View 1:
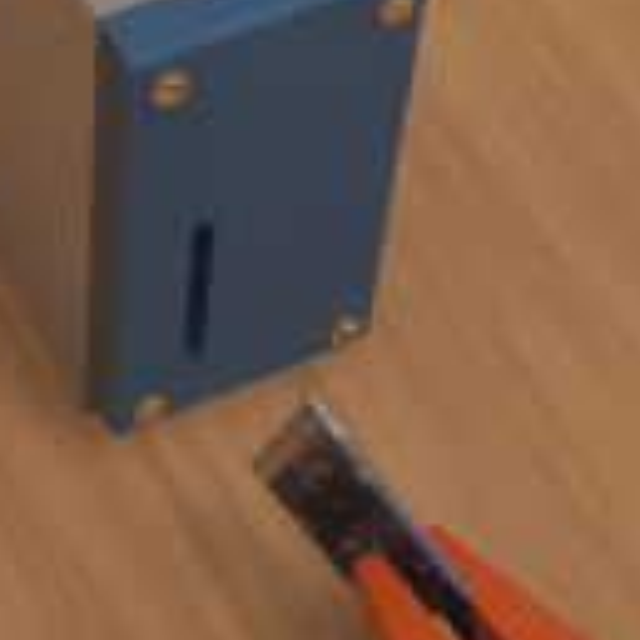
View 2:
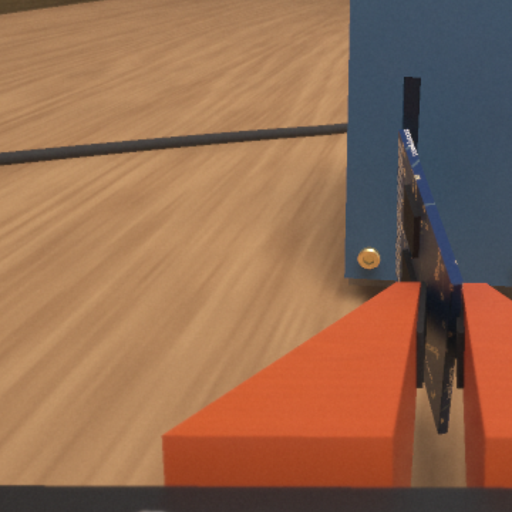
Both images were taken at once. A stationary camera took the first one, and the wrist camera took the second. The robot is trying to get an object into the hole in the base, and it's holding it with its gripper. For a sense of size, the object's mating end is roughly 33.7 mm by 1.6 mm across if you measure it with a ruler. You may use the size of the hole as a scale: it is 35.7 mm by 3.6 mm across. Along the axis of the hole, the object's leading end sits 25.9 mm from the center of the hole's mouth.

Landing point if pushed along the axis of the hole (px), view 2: (408, 163)
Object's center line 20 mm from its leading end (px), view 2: (426, 288)
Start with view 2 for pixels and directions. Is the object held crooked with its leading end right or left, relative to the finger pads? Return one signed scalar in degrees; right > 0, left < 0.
-14
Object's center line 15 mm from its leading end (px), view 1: (345, 512)
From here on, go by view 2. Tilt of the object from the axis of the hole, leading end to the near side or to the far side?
Near side
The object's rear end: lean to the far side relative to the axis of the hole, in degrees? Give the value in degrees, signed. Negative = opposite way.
18
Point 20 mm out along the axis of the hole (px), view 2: (403, 190)
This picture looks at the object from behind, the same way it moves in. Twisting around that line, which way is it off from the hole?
Counterclockwise.
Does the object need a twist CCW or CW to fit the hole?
It needs a 3° twist CW.
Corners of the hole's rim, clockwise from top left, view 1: (193, 228), (215, 220), (202, 363), (182, 371)
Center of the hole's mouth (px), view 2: (408, 159)
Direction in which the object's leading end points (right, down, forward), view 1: [-0.64, -0.77, 0.09]
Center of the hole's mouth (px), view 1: (198, 298)
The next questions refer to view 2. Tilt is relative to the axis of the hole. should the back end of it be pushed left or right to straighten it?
left
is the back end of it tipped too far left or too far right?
right
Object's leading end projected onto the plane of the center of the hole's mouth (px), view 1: (198, 302)
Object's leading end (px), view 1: (279, 432)
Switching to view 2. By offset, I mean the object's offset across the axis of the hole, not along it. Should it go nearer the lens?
Yes
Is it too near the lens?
No
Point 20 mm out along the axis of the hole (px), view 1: (260, 398)
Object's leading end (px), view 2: (401, 206)
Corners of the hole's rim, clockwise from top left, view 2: (403, 76), (421, 77), (413, 236), (397, 235)
